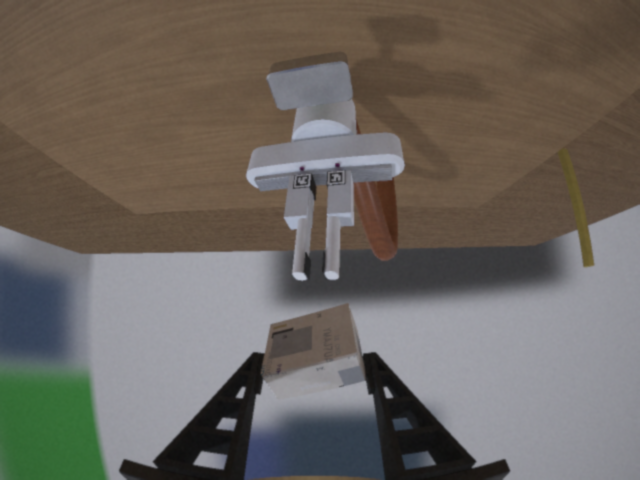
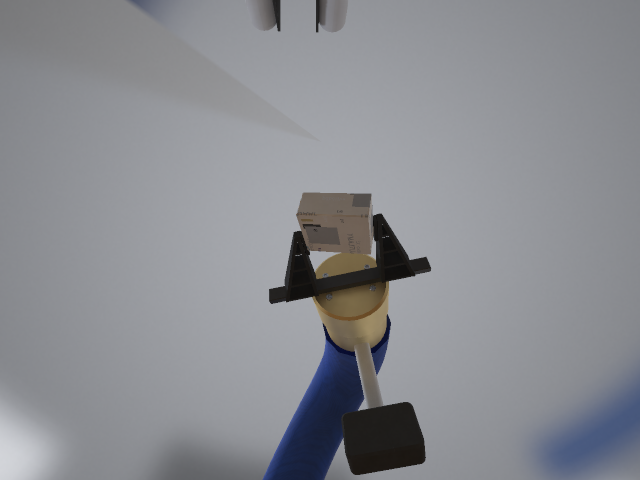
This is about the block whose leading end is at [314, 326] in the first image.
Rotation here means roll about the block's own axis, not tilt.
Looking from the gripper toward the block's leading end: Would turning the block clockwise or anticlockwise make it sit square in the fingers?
clockwise

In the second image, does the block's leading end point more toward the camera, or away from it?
toward

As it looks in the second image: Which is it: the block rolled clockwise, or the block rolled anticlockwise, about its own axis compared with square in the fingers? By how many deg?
19° clockwise
